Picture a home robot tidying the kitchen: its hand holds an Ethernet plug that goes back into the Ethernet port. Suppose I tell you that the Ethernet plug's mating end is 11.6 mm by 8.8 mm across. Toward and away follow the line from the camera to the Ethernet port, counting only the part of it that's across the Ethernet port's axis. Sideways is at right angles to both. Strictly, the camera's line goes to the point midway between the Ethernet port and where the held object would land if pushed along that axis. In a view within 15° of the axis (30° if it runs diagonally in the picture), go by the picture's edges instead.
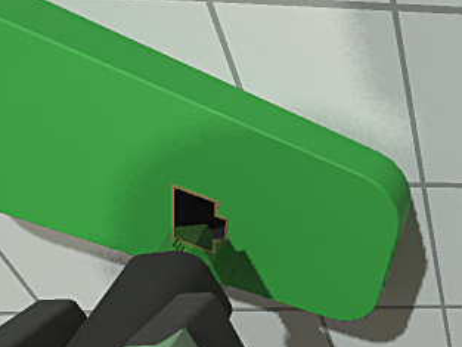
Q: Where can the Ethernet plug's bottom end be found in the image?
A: (205, 249)

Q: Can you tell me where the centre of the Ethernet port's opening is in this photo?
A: (194, 220)

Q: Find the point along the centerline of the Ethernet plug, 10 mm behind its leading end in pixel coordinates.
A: (191, 274)

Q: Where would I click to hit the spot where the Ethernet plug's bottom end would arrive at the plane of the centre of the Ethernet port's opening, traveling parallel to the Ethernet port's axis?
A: (215, 240)

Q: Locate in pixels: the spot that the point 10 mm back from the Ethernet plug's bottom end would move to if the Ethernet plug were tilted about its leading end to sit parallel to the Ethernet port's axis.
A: (182, 271)

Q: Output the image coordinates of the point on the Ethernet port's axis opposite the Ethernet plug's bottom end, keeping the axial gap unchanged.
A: (183, 229)

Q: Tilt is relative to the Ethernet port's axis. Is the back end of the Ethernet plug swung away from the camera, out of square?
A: No

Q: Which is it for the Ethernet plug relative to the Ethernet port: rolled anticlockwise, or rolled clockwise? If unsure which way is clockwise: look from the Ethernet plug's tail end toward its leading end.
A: anticlockwise

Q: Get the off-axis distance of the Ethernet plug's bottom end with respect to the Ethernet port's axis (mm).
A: 5
